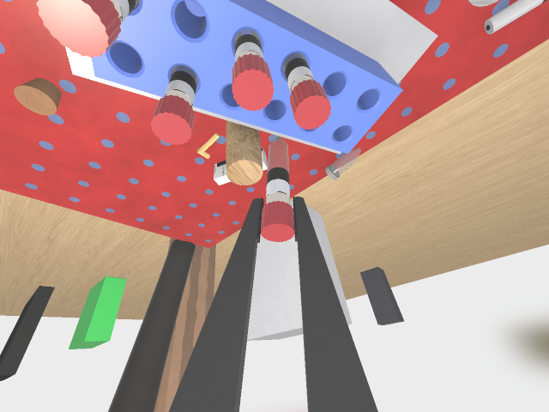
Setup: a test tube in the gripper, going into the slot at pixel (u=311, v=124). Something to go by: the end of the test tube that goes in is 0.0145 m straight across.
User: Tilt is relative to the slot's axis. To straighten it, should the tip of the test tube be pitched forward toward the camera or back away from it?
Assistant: The tip should be pitched forward toward the camera.

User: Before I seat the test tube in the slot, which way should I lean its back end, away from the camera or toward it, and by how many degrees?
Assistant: Away from the camera, by 7 degrees.

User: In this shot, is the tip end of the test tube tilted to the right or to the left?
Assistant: It's tilted to the right.

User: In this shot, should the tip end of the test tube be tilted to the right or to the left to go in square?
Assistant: It should be tilted to the left.

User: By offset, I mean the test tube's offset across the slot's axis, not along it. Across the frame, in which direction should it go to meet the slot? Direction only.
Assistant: right
